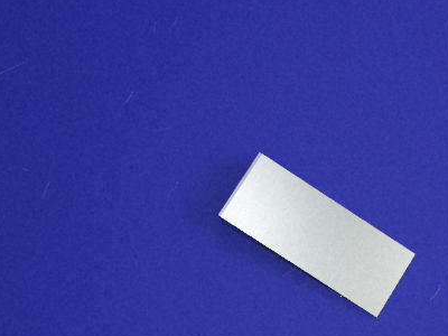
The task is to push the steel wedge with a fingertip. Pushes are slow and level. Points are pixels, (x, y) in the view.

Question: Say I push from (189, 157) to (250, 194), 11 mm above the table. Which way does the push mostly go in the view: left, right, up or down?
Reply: right

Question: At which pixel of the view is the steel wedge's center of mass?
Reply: (298, 224)

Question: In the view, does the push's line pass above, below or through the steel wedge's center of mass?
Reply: Through it

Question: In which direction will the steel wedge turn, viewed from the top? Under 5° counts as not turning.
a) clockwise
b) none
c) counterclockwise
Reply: b
